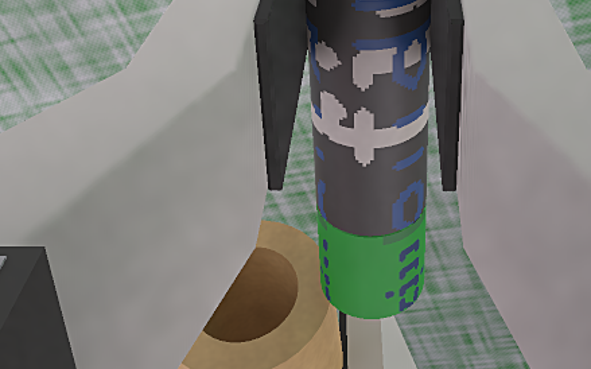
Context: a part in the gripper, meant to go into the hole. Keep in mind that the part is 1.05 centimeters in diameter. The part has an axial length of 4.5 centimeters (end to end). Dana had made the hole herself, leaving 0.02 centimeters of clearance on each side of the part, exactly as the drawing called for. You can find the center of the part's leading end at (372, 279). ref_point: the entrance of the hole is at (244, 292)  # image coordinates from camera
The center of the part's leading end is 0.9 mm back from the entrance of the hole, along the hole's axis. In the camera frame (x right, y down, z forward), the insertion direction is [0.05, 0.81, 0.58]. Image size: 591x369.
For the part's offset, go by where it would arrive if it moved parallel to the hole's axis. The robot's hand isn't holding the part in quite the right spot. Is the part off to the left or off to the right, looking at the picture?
It's off to the right.
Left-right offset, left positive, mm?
-12.9 mm
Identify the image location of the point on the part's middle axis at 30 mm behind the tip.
(368, 20)
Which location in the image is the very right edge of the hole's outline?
(297, 280)
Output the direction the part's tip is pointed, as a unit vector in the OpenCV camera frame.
[0.01, 0.89, 0.45]
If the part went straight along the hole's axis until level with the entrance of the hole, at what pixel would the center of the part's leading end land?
(373, 285)
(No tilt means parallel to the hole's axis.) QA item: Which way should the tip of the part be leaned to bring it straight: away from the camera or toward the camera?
The tip should be leaned 8° away from the camera.
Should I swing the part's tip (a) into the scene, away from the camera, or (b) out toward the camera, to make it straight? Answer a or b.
a
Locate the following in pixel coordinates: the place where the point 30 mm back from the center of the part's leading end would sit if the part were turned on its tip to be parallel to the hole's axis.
(351, 53)
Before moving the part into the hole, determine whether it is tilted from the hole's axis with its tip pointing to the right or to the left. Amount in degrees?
left, 4°
